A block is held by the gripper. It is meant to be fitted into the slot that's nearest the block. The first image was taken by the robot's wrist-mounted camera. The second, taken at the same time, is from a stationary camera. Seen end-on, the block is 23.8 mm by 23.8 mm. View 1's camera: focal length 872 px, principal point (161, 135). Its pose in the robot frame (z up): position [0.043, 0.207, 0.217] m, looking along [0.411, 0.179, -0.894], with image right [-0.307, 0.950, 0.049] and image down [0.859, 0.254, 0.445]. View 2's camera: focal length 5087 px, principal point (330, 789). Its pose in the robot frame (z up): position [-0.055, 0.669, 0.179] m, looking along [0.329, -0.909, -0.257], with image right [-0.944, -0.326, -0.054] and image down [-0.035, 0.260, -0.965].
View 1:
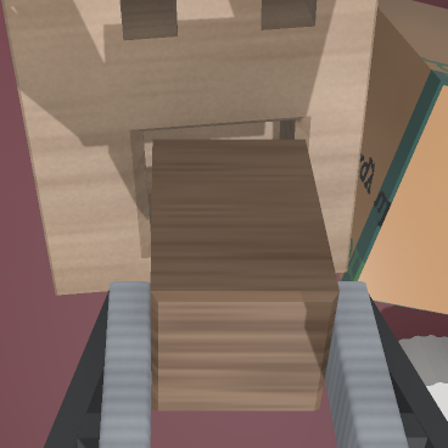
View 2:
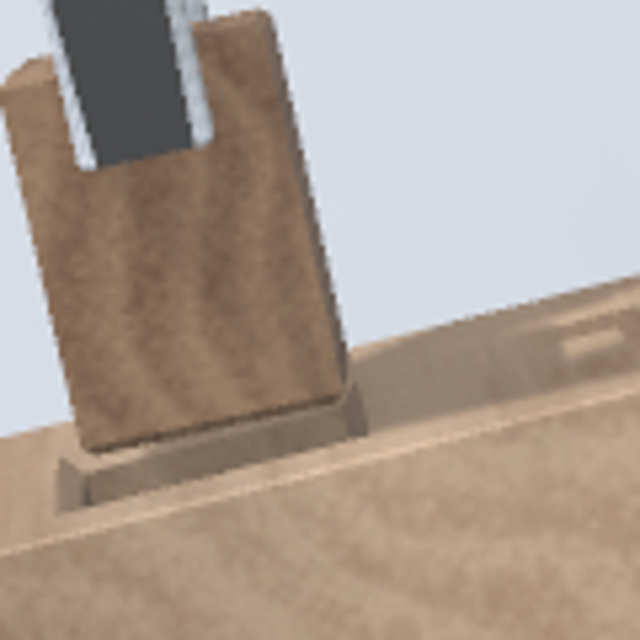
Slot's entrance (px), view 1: (221, 191)
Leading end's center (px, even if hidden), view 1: (225, 194)
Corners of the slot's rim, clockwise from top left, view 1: (143, 139), (297, 127), (291, 238), (152, 249)
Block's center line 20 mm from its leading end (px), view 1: (233, 282)
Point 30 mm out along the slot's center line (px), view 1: (245, 332)
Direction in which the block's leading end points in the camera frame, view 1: [0.00, -0.59, 0.81]
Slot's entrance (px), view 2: (209, 445)
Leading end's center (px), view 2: (220, 412)
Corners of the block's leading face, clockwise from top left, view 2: (111, 421), (340, 371), (335, 403), (95, 456)
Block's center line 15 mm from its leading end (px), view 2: (183, 250)
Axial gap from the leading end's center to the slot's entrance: 2.7 mm
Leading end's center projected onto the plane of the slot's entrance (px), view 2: (228, 441)
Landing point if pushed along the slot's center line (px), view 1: (223, 183)
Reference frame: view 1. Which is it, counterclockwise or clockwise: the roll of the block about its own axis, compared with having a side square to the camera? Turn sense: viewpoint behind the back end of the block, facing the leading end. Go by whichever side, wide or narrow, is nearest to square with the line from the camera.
Clockwise
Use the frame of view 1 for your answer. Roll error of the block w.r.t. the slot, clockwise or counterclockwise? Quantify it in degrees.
3° clockwise
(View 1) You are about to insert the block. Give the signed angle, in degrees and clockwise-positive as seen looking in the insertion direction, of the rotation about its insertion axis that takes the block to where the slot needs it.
-3°
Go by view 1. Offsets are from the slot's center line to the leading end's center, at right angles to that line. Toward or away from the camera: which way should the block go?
Away from the camera
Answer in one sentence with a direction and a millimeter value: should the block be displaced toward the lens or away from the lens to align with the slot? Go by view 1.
It should be displaced 1.7 mm away from the lens.
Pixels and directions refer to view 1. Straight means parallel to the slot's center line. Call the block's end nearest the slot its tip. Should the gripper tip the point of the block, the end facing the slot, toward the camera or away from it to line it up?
Toward the camera
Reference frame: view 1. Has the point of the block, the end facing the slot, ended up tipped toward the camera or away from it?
Away from it
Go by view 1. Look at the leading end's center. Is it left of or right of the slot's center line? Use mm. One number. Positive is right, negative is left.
0.6
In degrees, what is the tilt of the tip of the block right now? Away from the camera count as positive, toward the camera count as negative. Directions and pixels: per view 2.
-3°
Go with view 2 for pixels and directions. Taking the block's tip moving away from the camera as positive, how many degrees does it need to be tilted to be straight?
3°
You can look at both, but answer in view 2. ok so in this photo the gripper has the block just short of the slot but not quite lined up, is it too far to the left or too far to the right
too far to the right
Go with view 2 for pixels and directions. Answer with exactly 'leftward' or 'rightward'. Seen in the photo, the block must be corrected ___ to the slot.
leftward
